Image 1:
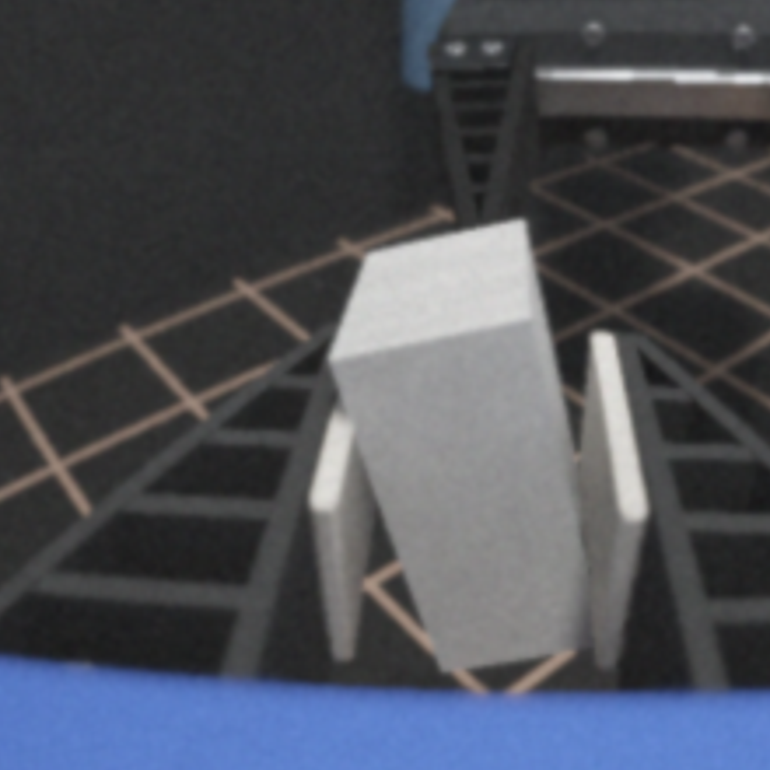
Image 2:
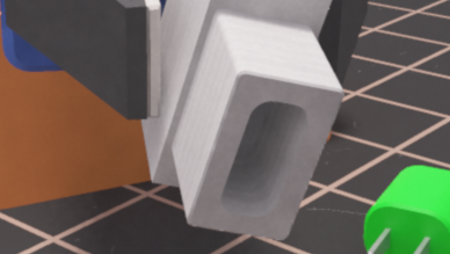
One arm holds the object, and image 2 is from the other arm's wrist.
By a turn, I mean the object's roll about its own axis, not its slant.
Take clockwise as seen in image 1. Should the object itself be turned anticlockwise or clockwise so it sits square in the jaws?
clockwise
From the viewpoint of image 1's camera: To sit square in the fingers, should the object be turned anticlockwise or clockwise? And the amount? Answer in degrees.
clockwise, 15 degrees
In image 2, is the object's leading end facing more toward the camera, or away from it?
toward
